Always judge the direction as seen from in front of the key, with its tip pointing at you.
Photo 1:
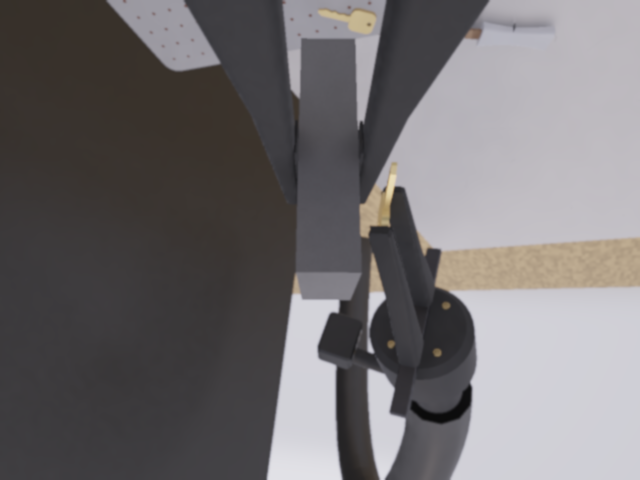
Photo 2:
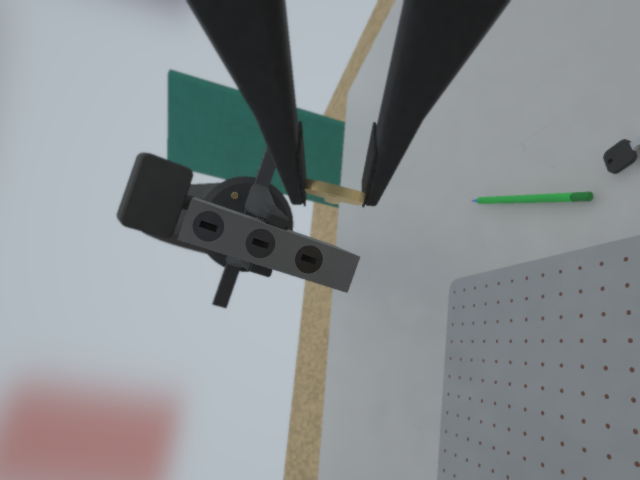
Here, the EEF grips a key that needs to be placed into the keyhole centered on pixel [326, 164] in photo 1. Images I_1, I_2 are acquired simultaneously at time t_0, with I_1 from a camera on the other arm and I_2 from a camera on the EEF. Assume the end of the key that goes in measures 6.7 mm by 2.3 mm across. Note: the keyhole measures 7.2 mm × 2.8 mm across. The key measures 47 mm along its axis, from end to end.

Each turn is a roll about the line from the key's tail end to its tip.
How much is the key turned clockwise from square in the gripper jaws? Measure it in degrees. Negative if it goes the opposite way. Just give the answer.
-13
